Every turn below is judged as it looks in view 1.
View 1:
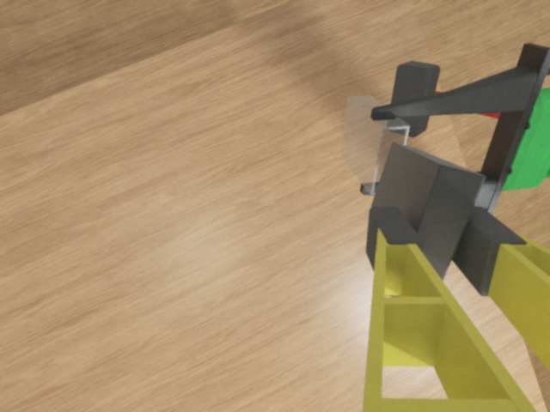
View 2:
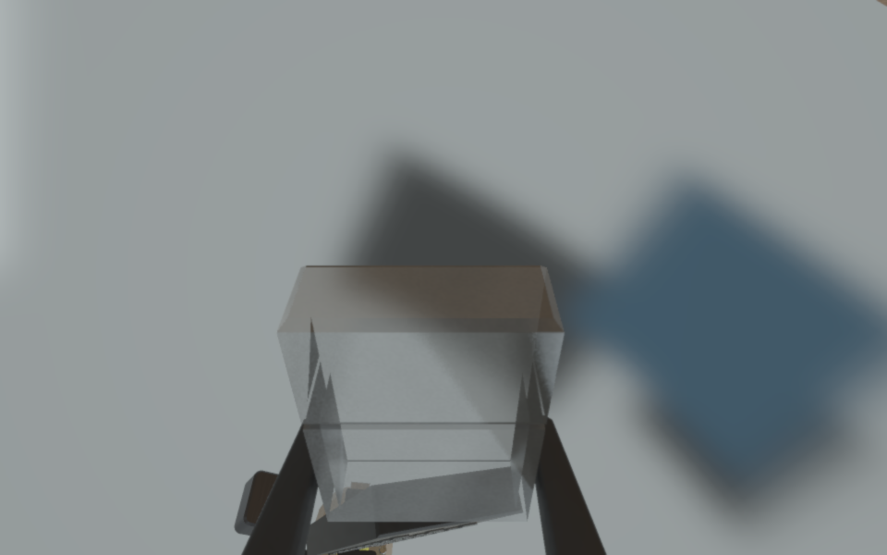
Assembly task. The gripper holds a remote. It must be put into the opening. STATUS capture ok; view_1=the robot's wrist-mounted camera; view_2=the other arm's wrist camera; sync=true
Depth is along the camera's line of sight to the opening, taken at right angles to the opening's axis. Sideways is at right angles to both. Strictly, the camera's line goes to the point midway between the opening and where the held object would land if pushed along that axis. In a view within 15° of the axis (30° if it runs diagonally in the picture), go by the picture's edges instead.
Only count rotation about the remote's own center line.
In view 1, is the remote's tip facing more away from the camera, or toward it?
Away

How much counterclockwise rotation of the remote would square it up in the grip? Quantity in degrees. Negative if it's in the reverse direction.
15

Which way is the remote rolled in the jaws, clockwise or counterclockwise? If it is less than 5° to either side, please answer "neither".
Clockwise
